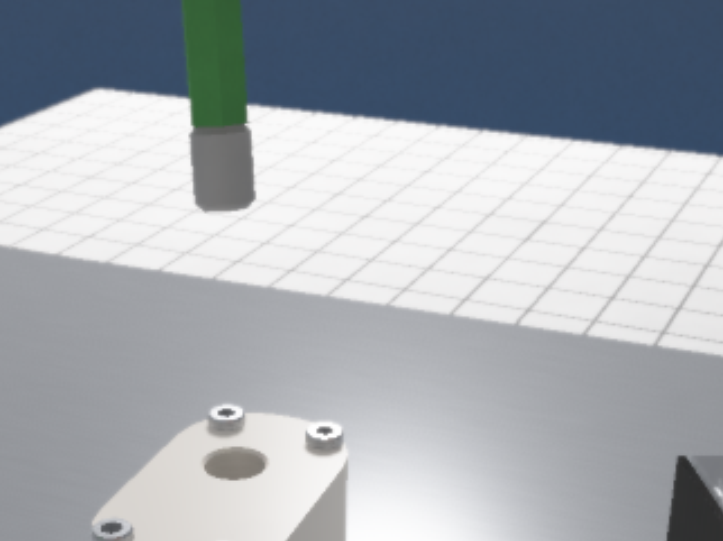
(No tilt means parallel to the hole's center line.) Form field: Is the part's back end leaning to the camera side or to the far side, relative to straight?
The back end leans 10° to the far side.

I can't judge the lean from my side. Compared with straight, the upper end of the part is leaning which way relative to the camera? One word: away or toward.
away

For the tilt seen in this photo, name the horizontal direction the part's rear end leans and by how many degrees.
Left, 2°

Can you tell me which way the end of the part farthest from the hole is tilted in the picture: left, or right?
Left

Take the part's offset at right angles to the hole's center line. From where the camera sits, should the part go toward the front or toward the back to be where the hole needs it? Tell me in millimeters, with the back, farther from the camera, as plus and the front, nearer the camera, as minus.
+5 mm

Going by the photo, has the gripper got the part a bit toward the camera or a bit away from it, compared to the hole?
A bit toward the camera, 5 mm.
